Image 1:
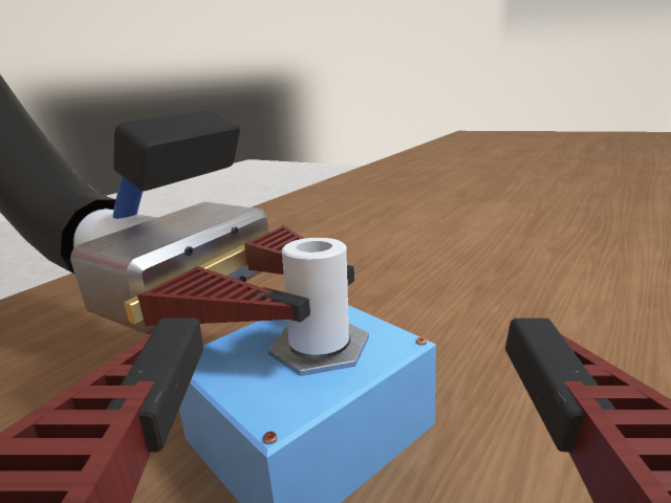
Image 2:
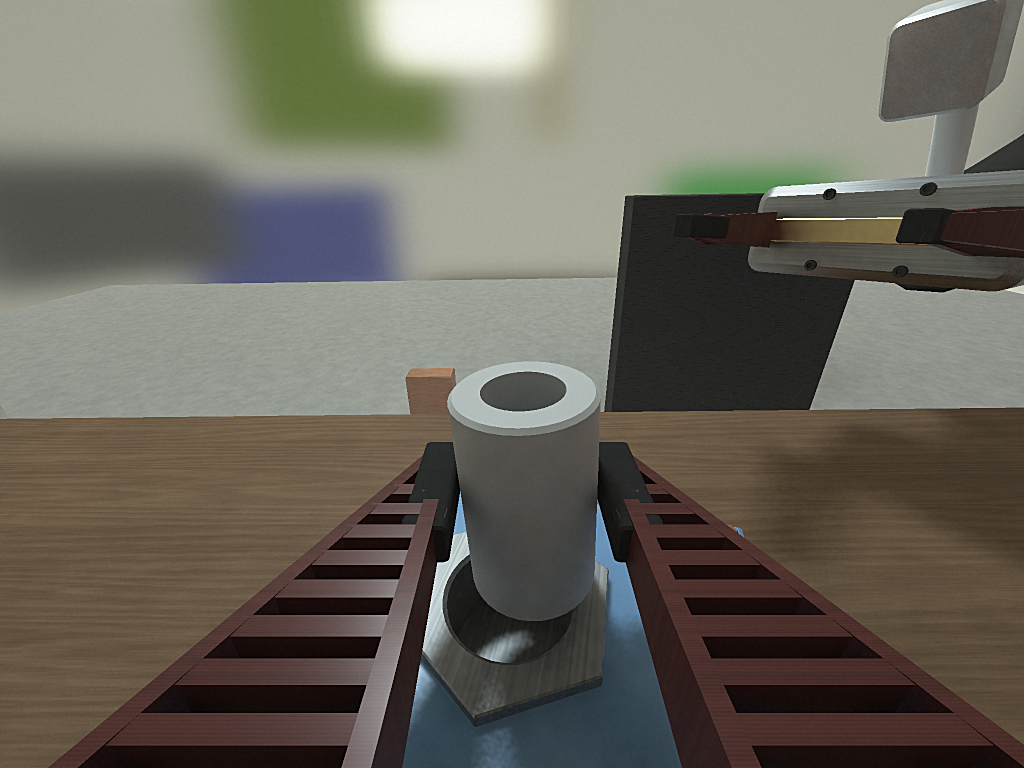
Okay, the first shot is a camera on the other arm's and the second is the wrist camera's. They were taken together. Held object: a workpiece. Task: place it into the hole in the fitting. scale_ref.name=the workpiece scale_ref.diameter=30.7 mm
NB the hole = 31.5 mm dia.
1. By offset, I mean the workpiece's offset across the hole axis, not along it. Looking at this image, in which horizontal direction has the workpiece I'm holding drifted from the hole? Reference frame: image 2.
To the right.

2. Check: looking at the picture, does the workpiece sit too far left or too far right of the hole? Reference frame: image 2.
Too far right

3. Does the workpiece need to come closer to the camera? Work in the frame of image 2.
Yes.

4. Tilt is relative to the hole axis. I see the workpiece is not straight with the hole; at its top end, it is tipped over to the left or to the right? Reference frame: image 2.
It is tipped to the left.

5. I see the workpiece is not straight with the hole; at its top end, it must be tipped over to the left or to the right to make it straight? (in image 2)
It must be tipped to the right.

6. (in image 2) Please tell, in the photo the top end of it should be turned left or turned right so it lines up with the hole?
right
